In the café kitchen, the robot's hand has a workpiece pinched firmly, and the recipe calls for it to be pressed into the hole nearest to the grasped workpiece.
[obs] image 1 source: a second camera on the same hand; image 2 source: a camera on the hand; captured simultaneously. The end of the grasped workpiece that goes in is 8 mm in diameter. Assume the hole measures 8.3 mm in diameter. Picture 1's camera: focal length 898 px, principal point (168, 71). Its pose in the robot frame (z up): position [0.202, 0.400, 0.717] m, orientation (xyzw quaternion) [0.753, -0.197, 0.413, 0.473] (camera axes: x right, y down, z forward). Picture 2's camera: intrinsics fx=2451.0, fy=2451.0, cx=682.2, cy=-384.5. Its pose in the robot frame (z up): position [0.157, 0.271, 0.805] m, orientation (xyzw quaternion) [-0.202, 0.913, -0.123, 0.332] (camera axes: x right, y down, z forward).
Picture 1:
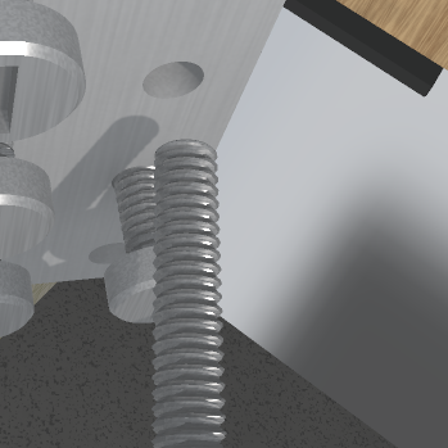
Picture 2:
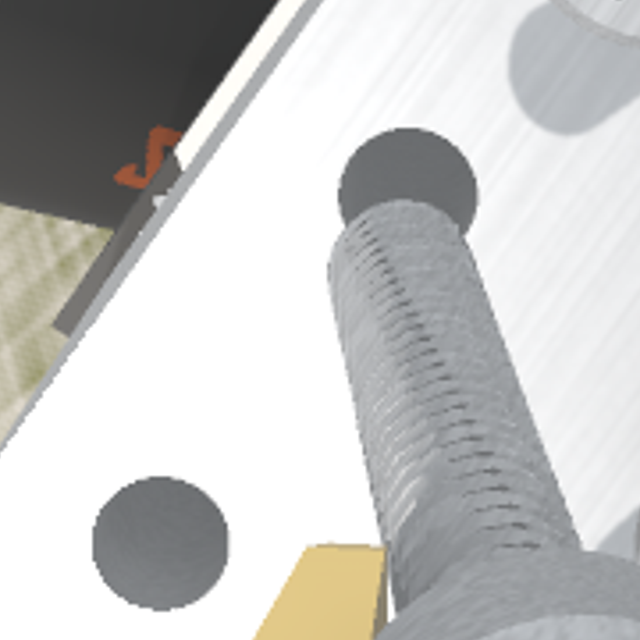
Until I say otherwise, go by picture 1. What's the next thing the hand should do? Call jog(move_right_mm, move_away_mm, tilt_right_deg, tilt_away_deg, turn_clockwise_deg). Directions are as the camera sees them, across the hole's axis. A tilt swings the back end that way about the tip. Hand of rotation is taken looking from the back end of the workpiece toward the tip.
jog(0.7, 0.3, 11, -1, 0)
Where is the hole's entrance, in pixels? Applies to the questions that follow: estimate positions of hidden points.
(173, 80)
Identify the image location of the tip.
(185, 153)
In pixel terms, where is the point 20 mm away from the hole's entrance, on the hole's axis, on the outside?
(206, 215)
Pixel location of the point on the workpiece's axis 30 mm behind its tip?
(188, 403)
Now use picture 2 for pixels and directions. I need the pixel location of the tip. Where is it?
(399, 266)
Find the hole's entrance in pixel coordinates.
(408, 196)
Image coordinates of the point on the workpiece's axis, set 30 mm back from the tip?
(469, 513)
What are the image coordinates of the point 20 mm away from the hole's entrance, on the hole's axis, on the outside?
(371, 313)
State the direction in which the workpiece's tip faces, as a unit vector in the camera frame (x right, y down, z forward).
[-0.21, -0.09, 0.97]
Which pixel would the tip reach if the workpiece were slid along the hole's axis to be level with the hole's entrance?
(417, 204)
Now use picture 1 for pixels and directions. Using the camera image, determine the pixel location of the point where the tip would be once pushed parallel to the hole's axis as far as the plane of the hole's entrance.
(168, 80)
